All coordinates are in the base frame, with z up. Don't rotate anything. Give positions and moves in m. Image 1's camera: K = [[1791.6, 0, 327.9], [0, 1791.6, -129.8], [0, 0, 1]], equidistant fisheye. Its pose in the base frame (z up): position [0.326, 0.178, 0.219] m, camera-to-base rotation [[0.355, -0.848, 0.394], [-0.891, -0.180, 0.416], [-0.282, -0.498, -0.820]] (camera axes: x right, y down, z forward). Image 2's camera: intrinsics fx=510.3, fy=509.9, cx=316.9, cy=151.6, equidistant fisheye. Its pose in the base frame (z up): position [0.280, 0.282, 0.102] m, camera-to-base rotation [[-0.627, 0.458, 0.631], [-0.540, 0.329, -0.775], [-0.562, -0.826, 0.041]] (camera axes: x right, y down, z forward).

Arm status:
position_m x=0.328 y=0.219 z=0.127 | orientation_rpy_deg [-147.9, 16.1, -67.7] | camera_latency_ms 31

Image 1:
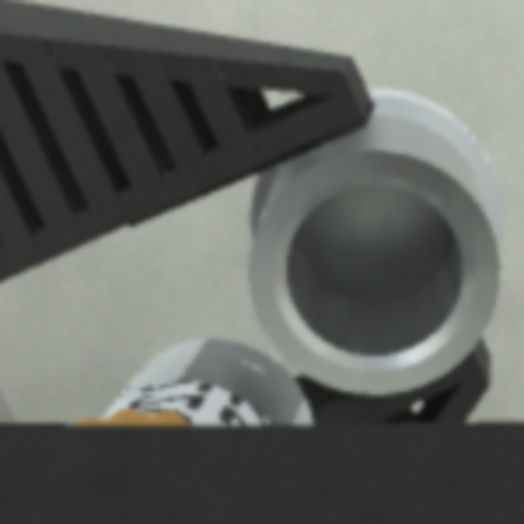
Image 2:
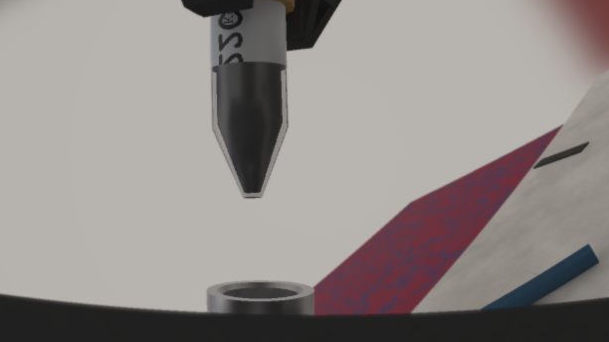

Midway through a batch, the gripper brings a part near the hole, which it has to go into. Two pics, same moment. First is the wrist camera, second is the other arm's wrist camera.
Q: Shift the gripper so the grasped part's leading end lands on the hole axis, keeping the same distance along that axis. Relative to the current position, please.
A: x=0.006 y=-0.007 z=0.000
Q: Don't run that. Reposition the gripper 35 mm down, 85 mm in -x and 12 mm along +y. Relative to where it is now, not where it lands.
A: x=-0.085 y=0.012 z=-0.035
